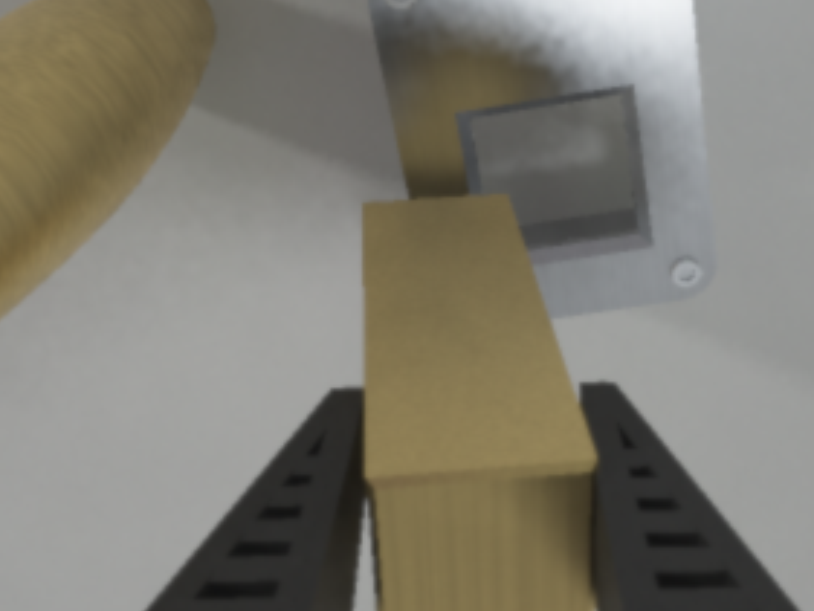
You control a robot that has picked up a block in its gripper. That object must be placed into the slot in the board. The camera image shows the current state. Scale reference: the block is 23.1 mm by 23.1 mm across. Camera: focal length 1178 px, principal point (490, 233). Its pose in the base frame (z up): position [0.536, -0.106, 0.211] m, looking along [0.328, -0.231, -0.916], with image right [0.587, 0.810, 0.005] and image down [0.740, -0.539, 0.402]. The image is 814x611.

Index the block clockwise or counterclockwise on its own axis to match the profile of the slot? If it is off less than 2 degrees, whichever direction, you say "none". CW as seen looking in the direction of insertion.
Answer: counterclockwise

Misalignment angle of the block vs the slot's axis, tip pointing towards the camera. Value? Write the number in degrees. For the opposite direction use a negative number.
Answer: -1

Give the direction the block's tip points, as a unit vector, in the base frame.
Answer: [-0.04, -0.09, -0.99]

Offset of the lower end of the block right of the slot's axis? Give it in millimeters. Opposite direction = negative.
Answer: -19.8

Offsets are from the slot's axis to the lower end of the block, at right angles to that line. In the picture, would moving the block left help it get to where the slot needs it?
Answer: No

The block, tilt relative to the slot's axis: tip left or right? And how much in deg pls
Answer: left, 6 degrees

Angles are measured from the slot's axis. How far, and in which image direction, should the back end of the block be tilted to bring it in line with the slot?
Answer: 6° to the left

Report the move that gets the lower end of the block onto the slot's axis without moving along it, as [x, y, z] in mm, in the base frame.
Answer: [2.0, 22.6, 0.0]

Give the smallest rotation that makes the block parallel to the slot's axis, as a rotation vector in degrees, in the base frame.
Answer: [5, -2, 0]

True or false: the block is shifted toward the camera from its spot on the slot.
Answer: False

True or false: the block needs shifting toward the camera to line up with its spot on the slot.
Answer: True

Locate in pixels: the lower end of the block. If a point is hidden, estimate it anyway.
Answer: (437, 262)

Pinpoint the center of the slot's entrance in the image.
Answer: (556, 181)

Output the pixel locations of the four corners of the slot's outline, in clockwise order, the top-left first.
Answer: (469, 122), (622, 98), (640, 238), (494, 260)

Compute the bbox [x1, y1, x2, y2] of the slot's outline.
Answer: [469, 98, 640, 260]

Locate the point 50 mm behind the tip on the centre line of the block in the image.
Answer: (463, 425)

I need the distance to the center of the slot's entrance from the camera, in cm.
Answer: 19.3 cm

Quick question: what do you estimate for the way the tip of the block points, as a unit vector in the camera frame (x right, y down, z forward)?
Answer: [-0.11, -0.38, 0.92]

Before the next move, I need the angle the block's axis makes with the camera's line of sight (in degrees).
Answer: 24 degrees

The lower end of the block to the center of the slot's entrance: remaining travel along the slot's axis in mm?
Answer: 6.1 mm

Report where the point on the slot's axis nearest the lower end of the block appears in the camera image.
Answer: (558, 195)
